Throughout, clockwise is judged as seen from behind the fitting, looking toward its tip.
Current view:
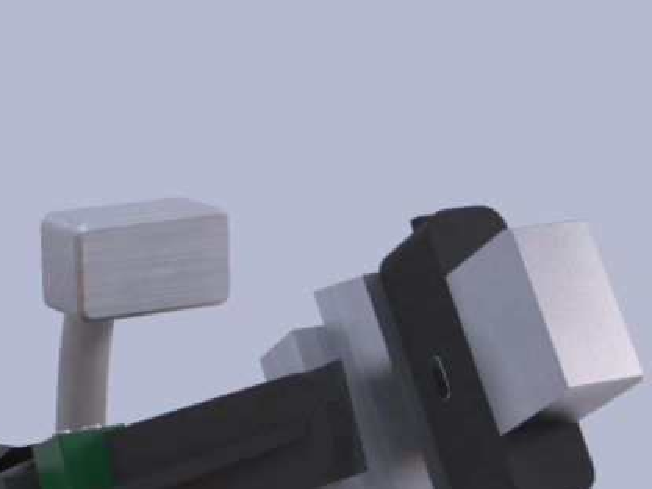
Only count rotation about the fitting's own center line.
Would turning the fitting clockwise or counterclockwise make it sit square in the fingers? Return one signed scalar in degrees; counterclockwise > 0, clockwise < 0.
0
